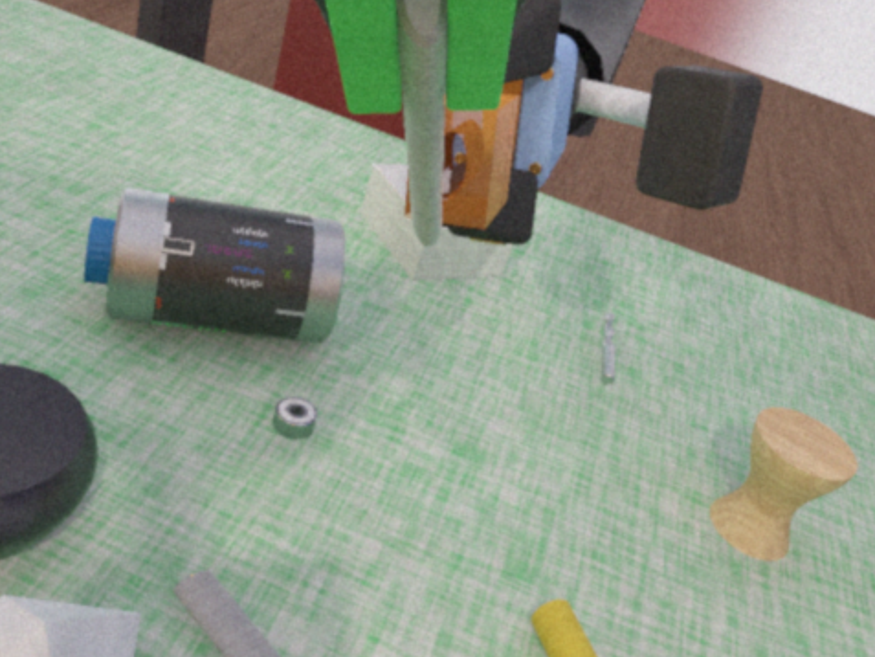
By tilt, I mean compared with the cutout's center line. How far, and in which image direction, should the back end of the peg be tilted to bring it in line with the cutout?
11° to the left
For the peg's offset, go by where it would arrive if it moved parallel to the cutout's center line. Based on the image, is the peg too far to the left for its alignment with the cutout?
No
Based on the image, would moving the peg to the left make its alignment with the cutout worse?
No
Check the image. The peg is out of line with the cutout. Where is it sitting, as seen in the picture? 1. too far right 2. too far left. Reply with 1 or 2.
1
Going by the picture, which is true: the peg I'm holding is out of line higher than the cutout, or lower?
lower
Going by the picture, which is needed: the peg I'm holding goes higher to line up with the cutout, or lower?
higher
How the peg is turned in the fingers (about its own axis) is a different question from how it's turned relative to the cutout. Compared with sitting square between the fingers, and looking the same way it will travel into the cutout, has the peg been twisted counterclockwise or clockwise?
counterclockwise
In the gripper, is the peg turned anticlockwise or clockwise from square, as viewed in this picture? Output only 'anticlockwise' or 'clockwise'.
anticlockwise
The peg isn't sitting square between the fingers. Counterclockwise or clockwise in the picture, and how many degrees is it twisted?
Counterclockwise, 4°
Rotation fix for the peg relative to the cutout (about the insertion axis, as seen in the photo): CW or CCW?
CW
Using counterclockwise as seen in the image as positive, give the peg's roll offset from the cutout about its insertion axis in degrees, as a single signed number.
14
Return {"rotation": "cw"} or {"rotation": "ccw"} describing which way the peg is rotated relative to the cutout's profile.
{"rotation": "ccw"}
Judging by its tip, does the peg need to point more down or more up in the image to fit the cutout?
up
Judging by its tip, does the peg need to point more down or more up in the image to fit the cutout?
up
